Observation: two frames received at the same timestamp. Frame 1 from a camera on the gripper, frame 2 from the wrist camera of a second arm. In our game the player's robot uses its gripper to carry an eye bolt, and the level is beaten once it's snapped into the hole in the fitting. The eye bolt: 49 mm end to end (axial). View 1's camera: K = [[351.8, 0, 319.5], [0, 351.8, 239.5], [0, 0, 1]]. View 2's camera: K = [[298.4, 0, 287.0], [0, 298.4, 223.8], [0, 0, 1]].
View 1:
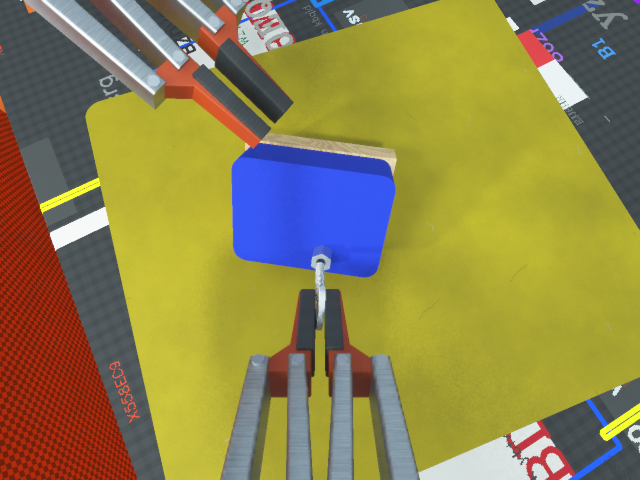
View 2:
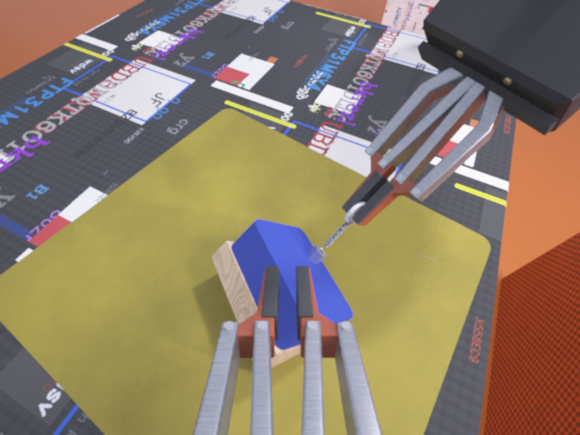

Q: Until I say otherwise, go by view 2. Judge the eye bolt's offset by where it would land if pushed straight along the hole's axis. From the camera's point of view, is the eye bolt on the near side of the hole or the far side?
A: The near side.

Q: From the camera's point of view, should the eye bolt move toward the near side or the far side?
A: Toward the far side.

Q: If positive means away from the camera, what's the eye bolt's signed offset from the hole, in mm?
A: -3 mm

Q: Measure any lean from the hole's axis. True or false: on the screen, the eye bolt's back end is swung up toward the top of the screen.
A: True

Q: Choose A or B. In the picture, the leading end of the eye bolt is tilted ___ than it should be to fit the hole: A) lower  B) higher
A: A

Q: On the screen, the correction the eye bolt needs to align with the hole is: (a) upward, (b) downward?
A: (b) downward
